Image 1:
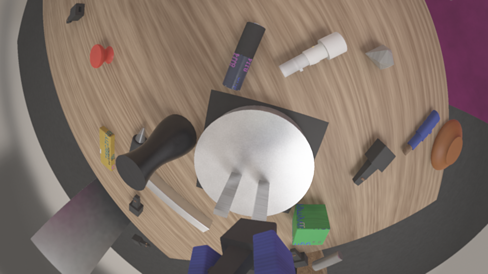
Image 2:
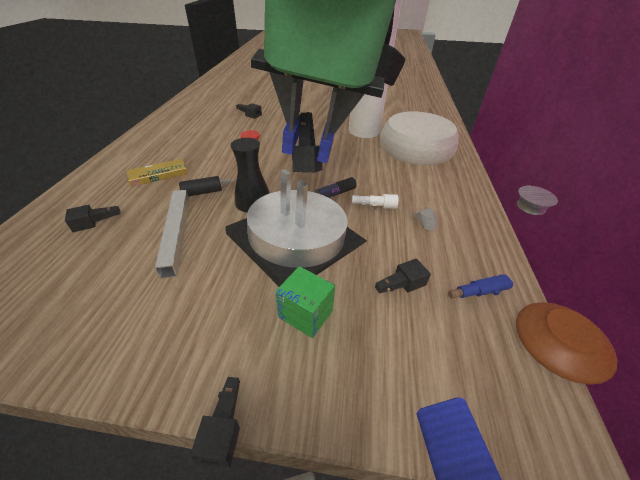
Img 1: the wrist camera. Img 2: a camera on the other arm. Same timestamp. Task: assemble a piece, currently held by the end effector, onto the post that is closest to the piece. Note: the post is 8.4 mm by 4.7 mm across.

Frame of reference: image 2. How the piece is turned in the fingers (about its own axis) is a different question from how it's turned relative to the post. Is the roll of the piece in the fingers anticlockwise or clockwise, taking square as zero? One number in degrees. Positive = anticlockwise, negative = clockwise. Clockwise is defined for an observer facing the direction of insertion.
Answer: -20
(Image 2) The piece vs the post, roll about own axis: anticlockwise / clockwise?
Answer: anticlockwise
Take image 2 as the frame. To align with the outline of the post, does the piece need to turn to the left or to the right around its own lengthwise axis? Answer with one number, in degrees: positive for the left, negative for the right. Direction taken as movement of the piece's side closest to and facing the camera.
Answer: 23
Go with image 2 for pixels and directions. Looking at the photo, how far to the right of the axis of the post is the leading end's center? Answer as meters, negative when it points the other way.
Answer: 0.003
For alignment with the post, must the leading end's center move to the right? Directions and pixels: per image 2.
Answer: no
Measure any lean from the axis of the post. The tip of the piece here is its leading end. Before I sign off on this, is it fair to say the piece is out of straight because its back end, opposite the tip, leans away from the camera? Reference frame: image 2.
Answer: Yes
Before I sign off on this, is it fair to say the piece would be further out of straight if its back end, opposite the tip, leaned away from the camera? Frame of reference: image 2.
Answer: Yes
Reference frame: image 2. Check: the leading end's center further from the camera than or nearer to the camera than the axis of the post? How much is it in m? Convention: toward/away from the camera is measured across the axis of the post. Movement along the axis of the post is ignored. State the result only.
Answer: further, 0.003 m
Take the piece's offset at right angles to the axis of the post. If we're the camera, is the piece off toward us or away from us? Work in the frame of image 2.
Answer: away from us
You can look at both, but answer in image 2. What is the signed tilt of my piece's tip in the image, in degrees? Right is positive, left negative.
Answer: 6°
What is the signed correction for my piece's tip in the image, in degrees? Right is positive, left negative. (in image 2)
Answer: -6°
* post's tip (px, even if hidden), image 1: x=257, y=224
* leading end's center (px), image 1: x=258, y=232
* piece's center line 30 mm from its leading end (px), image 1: x=229, y=270
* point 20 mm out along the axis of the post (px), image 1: x=253, y=251
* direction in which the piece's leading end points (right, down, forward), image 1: [0.43, -0.06, 0.90]
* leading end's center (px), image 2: x=307, y=171
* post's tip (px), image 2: x=302, y=183
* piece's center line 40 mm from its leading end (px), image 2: x=306, y=118
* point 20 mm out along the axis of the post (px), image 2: x=304, y=160
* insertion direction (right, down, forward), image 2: [-0.09, 0.78, 0.63]
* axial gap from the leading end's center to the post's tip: 0.010 m
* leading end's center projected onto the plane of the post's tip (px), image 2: x=306, y=181
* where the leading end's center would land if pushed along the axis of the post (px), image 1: x=260, y=219
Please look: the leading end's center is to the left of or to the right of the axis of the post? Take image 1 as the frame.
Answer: right
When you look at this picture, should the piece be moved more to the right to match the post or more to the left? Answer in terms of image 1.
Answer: left
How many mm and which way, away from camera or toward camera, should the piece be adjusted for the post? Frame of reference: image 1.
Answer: 4 mm away from the camera.
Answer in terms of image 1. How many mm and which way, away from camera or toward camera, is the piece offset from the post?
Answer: 4 mm toward the camera.
